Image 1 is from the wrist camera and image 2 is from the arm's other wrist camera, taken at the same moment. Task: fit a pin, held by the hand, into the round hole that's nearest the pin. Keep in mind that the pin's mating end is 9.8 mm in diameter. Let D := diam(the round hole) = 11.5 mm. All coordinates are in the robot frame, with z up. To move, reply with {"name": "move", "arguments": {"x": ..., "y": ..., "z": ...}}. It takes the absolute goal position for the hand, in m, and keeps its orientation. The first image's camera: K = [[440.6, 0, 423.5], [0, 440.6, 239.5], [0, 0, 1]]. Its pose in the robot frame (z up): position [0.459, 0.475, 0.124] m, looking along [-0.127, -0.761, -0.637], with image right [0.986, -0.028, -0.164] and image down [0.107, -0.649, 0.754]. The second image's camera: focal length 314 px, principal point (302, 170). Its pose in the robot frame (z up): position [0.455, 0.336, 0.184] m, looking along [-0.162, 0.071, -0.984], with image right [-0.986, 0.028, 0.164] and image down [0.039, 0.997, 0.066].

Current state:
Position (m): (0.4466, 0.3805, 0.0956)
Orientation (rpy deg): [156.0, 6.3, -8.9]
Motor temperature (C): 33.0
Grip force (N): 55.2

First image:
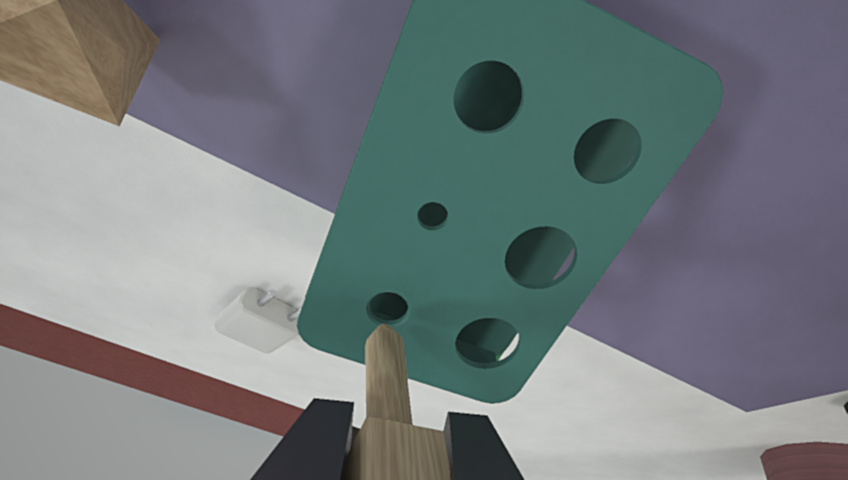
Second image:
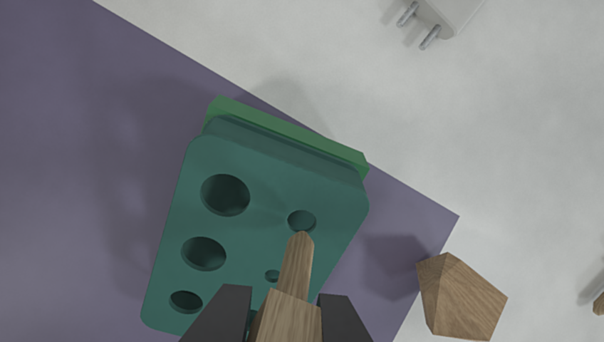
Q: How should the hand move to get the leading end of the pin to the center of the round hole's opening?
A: {"name": "move", "arguments": {"x": 0.4458, "y": 0.3776, "z": 0.0875}}
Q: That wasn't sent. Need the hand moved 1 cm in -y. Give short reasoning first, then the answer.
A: Now at (0.4466, 0.3805, 0.0956)
Move by (0.0000, -0.0100, 0.0000)
x: 0.4466 + 0.0000 = 0.4466
y: 0.3805 - 0.0100 = 0.3705
z: 0.0956 + 0.0000 = 0.0956
So: {"name": "move", "arguments": {"x": 0.4466, "y": 0.3705, "z": 0.0956}}
